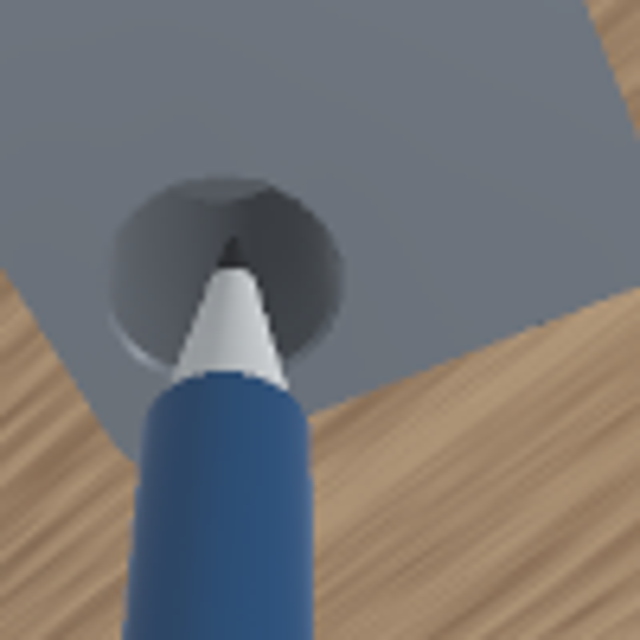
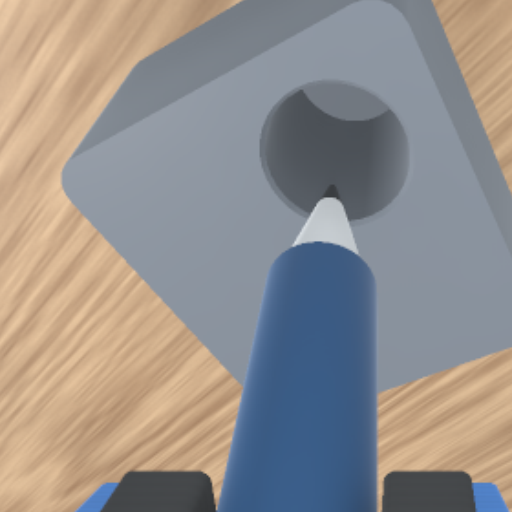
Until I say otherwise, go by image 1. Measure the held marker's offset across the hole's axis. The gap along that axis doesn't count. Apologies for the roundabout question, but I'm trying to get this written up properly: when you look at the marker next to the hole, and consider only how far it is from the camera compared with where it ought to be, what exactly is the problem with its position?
It's too close to the camera
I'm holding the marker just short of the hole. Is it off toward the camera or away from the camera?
It's off toward the camera.
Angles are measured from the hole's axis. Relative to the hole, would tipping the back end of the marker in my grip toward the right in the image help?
Yes
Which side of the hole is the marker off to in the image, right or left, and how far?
Right, 1.3 mm
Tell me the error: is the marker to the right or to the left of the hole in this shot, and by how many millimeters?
To the right, 1.3 millimeters
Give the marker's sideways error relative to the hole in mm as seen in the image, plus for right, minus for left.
+1.3 mm
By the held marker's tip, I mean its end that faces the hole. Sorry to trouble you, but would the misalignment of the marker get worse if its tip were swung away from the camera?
No
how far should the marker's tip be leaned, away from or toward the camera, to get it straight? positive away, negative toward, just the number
+4°
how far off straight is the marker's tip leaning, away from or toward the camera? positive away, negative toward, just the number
-4°
